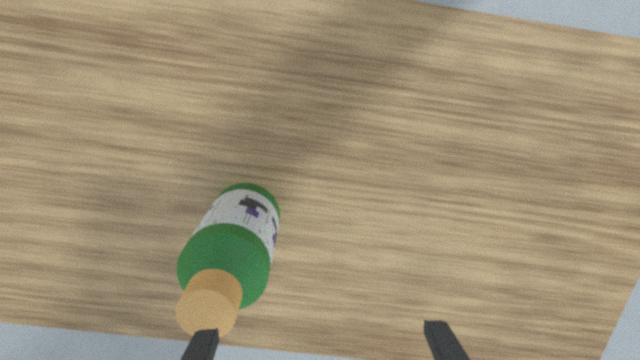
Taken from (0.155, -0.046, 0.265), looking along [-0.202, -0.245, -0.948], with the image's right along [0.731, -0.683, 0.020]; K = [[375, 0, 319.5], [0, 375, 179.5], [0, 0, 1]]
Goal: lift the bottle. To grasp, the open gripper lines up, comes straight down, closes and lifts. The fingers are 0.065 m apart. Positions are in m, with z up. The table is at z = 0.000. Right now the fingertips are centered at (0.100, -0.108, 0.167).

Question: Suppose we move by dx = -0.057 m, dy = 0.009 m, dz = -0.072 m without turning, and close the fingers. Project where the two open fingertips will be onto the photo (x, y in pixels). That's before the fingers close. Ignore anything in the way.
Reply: (164, 288) and (288, 283)

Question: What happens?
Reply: It's held firmly, and lifts cleanly.
